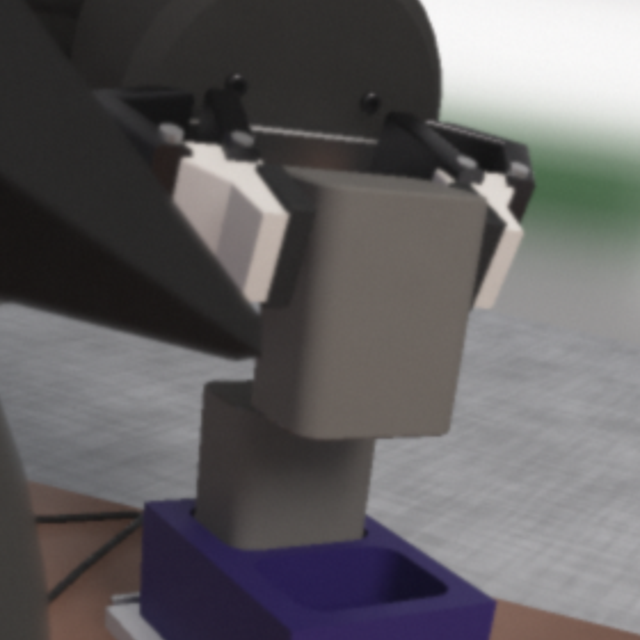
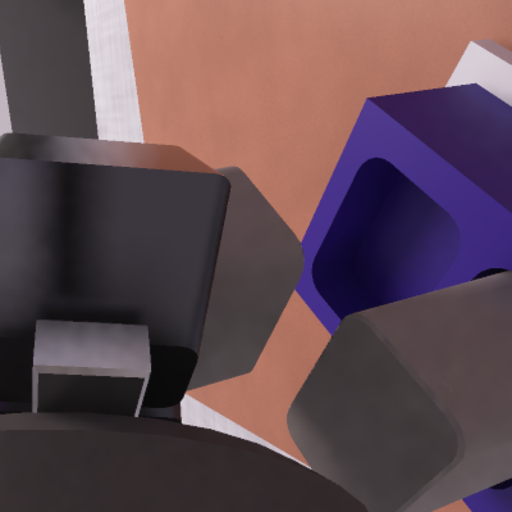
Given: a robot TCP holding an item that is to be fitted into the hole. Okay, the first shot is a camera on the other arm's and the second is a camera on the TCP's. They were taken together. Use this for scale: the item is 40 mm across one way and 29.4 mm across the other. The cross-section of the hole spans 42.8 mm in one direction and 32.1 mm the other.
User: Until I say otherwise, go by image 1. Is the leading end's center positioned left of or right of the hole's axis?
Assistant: Left
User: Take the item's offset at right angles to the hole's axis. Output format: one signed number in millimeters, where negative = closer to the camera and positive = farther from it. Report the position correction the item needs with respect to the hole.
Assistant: 3.5
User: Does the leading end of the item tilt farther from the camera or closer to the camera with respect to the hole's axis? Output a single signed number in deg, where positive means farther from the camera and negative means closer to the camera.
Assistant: 0
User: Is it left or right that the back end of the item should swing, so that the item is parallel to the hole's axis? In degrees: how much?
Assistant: 0 degrees
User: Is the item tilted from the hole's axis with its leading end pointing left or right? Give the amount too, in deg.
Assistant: 0 degrees
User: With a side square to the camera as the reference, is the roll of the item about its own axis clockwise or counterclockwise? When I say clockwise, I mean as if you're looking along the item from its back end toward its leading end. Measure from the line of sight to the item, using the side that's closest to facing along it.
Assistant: Counterclockwise
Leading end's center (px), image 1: [350, 419]
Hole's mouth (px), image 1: [351, 576]
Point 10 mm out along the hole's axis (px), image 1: [357, 538]
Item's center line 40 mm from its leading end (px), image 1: [374, 231]
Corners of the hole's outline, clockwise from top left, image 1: [243, 560], [388, 544], [459, 593], [308, 614]
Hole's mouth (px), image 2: [374, 260]
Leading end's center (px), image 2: [240, 274]
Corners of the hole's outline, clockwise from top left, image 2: [370, 144], [474, 235], [378, 365], [305, 277]
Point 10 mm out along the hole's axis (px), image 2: [340, 268]
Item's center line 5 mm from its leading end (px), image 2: [219, 279]
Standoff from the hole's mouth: 39.3 mm
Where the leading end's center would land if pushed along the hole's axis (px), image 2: [386, 240]
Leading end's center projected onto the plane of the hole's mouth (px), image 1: [330, 579]
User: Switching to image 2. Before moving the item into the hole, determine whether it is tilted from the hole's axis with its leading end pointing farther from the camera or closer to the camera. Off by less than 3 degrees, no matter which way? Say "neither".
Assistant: neither
